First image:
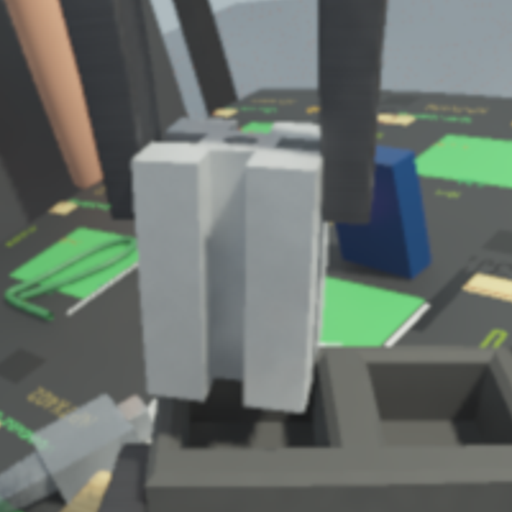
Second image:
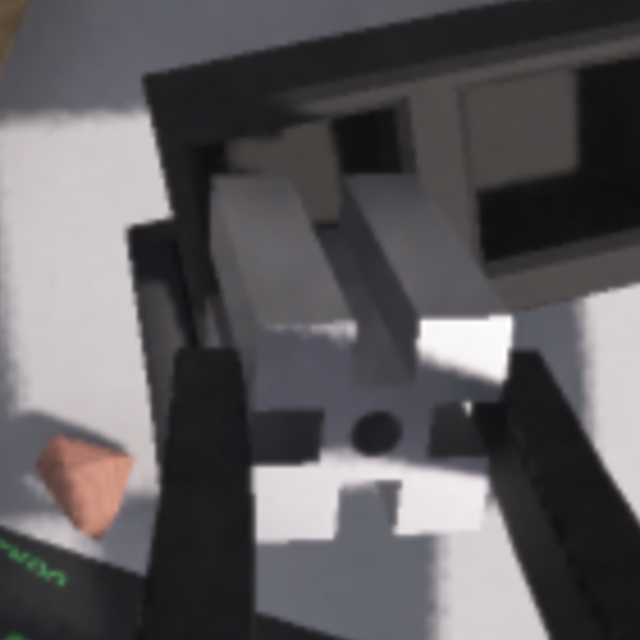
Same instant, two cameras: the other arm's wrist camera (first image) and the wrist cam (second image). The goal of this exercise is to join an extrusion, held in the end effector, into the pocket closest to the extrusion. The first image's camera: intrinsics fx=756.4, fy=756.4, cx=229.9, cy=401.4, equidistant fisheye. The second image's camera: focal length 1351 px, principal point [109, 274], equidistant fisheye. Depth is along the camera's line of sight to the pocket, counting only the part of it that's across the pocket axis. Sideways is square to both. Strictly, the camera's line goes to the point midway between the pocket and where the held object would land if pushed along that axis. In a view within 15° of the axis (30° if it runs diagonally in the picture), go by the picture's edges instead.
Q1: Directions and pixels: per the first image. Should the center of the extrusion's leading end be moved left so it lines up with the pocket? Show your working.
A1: Leading end at [240, 361], pocket at [253, 395]
Gap along the axis ≈ 10.5 mm
Pushed straight in, it lands at [240, 402]
Its miss has a component of 13.5 px left
Scale that way ≈ 4.68 px/mm
Offset = 13.5 / 4.68 = 2.9 mm
Final answer: No
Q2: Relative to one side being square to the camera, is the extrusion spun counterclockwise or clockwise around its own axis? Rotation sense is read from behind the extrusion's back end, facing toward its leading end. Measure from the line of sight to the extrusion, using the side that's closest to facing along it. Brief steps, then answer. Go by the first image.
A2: Across its leading end, its midline runs from [169, 354] to [313, 370]
Square to the camera, that would run from [166, 361] to [313, 362]
So it's rolled about 12° clockwise
Final answer: Clockwise
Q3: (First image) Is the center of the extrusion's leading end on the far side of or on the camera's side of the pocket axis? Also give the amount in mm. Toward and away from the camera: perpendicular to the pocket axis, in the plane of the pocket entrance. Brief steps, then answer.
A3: The first image: leading end at [240, 361], pocket at [253, 395]
The second image: leading end at [309, 269], pocket at [313, 220]
Let g be the gap along the axis, d the offset away from the first image's camera, and s the offset to the right in the first image
s ≈ -2.9 mm
In the first image it looks 6.8 mm out along the axis: 0.79 g + 0.61 d + 0.01 s = 6.8
In the second image it looks 6.5 mm out along the axis: 0.47 g - 0.86 d + 0.2 s = 6.5
Solving: g = 10.5 mm, d = -2.5 mm
Final answer: Camera's side, 2.5 mm
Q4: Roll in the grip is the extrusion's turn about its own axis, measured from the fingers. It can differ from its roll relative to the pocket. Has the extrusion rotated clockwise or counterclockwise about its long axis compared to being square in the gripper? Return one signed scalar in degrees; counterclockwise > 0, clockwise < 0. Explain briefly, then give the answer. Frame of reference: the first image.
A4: Across its leading end, its midline runs from [169, 354] to [313, 370]
Square in the fingers, that would run from [169, 354] to [313, 370]
So it's rolled about 0°
Final answer: 0
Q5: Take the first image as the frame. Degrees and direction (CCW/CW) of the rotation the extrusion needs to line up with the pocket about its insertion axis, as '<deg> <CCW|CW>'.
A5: 12 CCW
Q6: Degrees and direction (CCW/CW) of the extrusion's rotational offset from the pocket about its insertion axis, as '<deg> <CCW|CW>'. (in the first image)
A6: 12 CW
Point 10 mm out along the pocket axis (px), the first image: [254, 357]
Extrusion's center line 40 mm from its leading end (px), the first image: [240, 172]
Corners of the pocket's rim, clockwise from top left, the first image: [186, 355], [318, 355], [331, 441], [179, 442]
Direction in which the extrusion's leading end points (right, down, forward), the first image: [0.00, 0.82, 0.57]
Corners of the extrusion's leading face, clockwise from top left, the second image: [211, 176], [415, 174], [398, 355], [206, 361]
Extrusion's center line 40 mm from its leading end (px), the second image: [366, 408]
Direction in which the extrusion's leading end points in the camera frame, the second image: [-0.04, -0.43, 0.90]
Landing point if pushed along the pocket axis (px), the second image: [297, 238]
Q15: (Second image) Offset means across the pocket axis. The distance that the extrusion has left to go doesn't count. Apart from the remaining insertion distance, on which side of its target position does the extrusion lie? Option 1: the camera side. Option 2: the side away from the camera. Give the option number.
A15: 2
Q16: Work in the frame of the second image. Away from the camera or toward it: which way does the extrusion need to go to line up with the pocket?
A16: toward
